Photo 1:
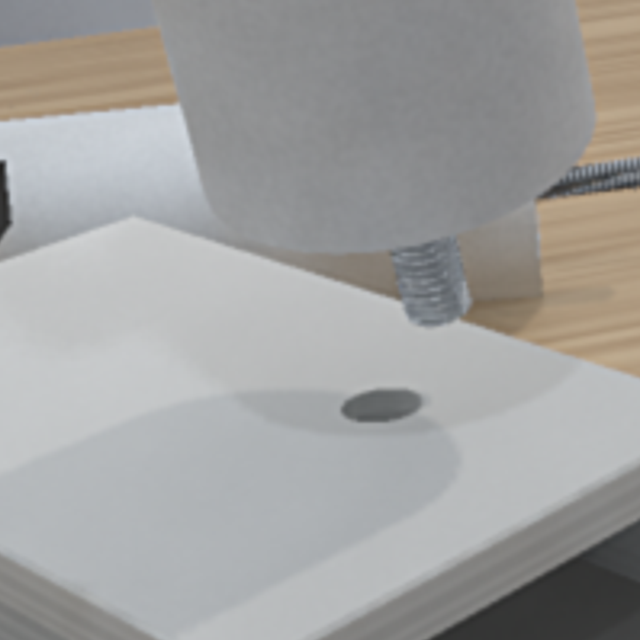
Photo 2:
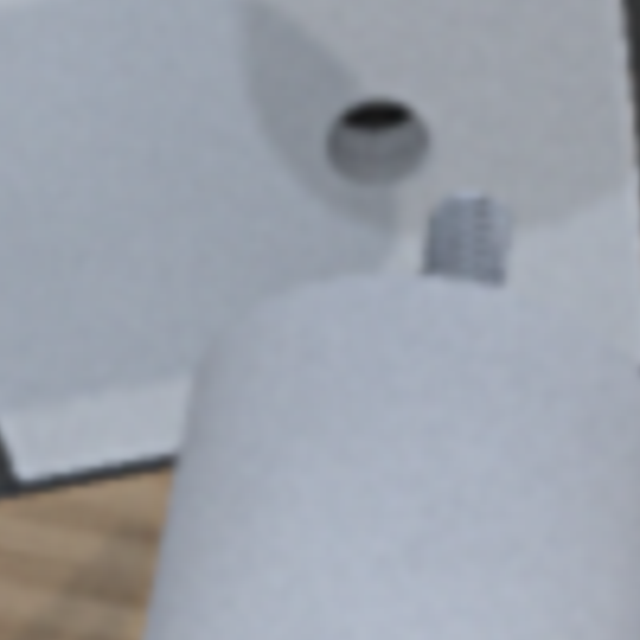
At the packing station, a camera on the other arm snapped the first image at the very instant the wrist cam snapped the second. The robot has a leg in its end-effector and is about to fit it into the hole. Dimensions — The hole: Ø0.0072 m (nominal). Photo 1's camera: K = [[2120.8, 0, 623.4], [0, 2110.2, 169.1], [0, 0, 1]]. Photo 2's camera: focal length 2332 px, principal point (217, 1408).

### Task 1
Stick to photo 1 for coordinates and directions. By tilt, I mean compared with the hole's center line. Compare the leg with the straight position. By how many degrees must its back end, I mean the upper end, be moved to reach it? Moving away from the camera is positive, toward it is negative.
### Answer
+12°
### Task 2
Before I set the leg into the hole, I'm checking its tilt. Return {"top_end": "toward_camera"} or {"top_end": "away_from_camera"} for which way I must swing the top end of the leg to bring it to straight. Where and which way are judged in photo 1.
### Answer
{"top_end": "away_from_camera"}
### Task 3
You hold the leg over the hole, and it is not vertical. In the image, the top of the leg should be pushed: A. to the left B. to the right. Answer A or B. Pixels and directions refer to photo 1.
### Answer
B
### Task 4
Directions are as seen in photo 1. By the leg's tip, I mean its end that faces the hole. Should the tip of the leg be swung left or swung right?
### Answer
It should be swung left.
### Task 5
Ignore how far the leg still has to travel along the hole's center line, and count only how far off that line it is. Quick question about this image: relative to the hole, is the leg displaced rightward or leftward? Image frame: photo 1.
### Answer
It's displaced rightward.
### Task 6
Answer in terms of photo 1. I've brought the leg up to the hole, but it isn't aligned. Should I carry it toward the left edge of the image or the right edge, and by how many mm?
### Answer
The left edge, 5.7 mm
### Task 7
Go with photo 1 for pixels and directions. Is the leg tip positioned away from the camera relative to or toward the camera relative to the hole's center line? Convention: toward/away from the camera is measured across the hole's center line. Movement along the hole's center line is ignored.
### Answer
Away
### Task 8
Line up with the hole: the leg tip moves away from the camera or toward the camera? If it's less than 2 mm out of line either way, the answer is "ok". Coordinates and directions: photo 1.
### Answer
Toward
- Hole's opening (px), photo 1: (382, 405)
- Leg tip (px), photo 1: (438, 309)
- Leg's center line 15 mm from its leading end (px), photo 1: (404, 164)
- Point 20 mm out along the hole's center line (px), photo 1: (357, 188)
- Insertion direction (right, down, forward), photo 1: [0.07, 0.95, 0.32]
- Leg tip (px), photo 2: (472, 220)
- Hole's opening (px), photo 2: (377, 143)
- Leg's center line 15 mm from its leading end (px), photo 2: (436, 413)
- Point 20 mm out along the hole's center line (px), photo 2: (384, 370)
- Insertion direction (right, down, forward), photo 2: [0.00, -0.94, 0.34]
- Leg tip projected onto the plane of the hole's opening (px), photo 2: (469, 140)
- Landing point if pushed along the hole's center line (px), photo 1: (445, 384)
